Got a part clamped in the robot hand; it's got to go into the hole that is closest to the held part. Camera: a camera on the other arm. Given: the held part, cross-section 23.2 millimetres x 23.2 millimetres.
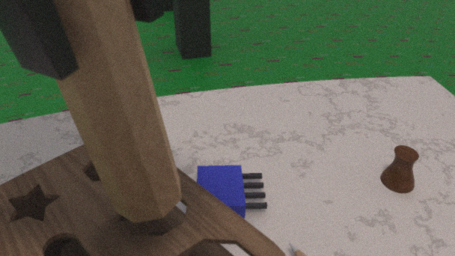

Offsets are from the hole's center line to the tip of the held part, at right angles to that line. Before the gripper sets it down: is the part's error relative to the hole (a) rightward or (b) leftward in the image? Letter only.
b

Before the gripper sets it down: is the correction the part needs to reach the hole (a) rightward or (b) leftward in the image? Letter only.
a

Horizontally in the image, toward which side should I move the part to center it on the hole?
The right.

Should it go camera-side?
No.

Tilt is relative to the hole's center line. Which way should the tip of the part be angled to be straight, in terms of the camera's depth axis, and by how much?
Toward the camera, 4.0°

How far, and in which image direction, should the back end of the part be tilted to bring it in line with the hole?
8.2° to the right

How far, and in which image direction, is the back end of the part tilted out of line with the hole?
8.2° to the left

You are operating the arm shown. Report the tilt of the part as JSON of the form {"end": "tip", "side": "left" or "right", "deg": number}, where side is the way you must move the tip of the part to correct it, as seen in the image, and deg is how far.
{"end": "tip", "side": "left", "deg": 8.2}
